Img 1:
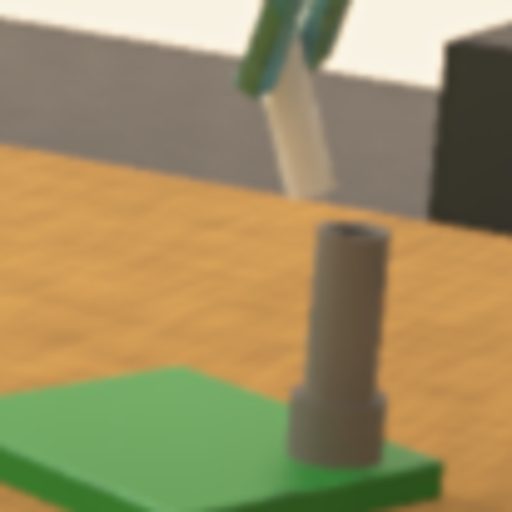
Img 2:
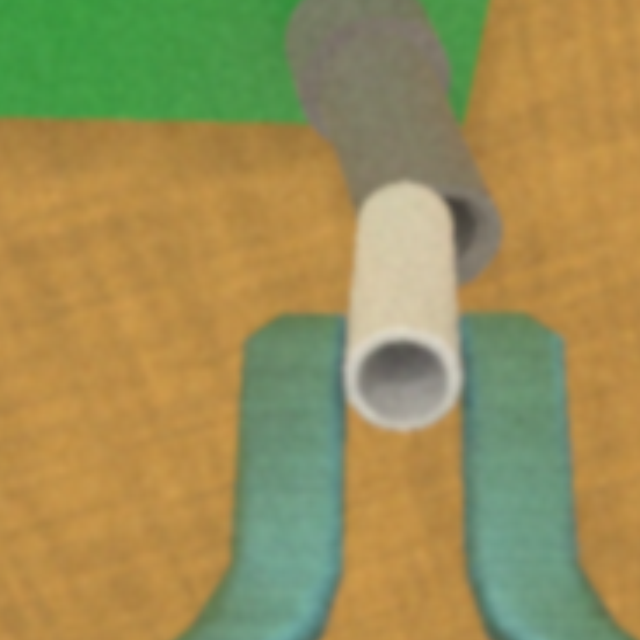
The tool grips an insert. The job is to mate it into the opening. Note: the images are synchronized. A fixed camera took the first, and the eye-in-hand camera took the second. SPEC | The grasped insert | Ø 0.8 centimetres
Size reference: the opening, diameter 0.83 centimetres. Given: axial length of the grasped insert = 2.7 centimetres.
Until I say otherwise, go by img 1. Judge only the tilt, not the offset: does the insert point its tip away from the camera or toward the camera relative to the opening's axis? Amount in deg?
away, 3°

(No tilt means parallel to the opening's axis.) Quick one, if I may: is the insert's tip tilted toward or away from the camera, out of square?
Away

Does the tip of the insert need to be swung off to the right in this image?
No.

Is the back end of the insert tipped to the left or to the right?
left

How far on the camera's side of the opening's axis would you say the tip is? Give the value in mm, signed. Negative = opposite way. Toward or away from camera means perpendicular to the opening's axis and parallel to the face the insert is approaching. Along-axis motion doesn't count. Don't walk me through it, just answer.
-0.2
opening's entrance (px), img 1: [354, 229]
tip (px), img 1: [311, 191]
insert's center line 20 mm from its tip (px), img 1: [283, 74]
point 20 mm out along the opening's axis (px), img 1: [364, 109]
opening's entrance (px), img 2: [436, 240]
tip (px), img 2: [404, 226]
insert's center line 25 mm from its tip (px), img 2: [402, 369]
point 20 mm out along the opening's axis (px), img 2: [493, 387]
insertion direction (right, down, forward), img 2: [-0.21, -0.54, 0.81]
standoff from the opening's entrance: 5.6 mm
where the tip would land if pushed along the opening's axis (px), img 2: [391, 189]
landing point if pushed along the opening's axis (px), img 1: [308, 224]

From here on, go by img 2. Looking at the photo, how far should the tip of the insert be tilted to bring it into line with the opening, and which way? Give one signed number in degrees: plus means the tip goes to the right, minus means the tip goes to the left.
-8°

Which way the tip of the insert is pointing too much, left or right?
It points too much to the right.

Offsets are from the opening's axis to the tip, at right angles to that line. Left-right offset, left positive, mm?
2.1 mm

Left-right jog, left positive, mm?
-2.1 mm
